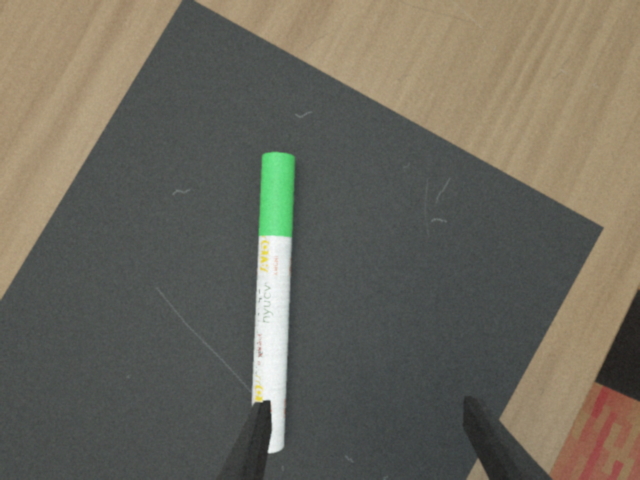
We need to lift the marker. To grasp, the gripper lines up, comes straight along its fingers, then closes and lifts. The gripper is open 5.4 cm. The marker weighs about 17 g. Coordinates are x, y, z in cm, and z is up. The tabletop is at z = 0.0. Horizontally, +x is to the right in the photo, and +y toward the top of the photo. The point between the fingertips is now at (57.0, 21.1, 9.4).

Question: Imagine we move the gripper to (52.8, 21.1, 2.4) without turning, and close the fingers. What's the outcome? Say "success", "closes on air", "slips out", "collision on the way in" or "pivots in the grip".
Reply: closes on air
